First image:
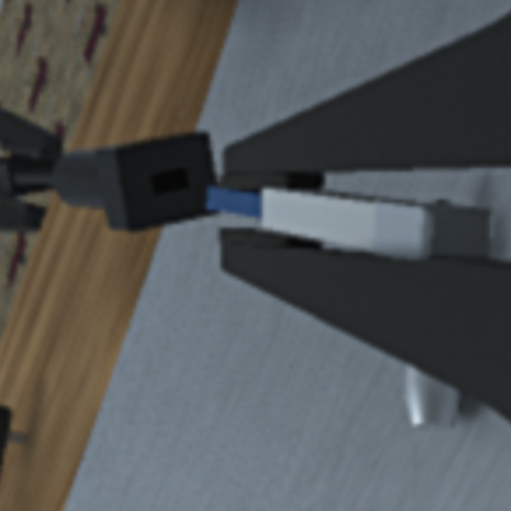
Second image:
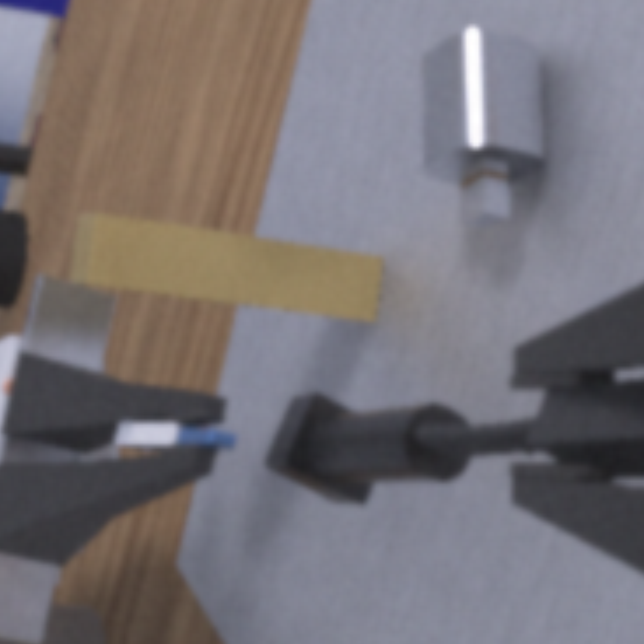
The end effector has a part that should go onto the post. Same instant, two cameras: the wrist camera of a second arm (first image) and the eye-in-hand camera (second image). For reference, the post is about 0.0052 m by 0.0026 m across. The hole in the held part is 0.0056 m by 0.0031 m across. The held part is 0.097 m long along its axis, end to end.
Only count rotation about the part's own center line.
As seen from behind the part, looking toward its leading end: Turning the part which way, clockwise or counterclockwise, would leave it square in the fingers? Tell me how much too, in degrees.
counterclockwise, 25 deg
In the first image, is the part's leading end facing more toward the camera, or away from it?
toward
